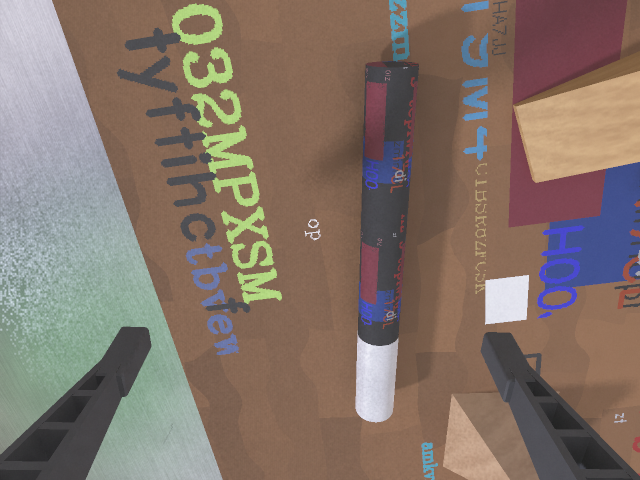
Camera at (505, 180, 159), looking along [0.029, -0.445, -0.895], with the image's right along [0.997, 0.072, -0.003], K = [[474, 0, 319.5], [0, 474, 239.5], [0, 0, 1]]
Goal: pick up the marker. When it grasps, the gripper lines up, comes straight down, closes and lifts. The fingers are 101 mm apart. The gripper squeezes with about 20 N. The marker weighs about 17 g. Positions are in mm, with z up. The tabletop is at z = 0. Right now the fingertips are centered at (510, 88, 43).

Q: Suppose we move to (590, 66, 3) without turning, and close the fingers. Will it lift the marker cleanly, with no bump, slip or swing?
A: No

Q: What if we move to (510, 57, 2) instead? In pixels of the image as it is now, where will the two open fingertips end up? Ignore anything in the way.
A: (189, 334) and (434, 337)
